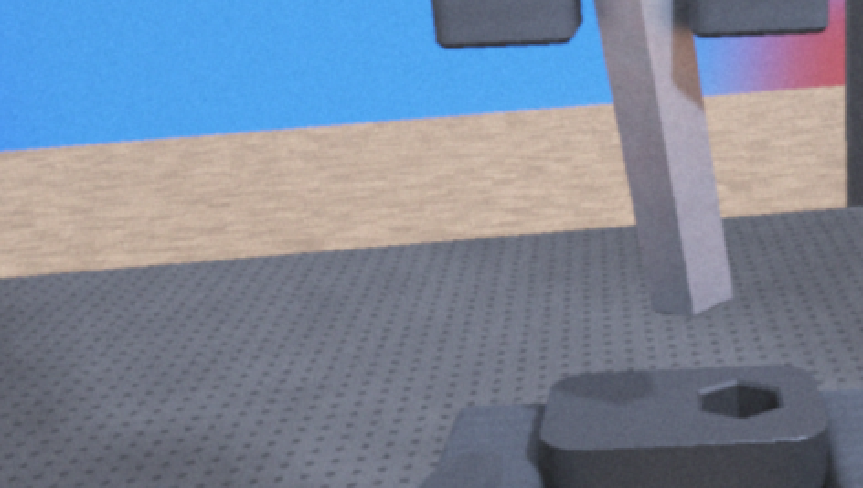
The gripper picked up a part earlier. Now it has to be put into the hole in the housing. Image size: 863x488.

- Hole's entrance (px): (739, 398)
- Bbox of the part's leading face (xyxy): [657, 279, 727, 316]
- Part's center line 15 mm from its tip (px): (666, 149)
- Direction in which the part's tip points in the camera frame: [0.15, 0.85, 0.50]
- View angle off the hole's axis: 66 degrees
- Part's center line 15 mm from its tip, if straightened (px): (685, 139)
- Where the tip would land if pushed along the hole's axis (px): (696, 419)
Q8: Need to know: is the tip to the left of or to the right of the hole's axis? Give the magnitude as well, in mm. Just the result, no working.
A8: 4.4 mm left
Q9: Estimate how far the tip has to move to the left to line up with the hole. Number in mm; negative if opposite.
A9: -4.4
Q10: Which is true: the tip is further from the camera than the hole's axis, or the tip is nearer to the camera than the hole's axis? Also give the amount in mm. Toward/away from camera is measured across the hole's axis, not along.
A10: 4.6 mm nearer
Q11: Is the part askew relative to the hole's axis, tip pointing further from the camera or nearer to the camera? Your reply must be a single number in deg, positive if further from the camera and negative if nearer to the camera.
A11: 10
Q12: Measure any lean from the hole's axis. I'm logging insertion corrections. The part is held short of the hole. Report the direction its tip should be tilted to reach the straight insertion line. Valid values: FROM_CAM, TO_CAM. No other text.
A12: TO_CAM
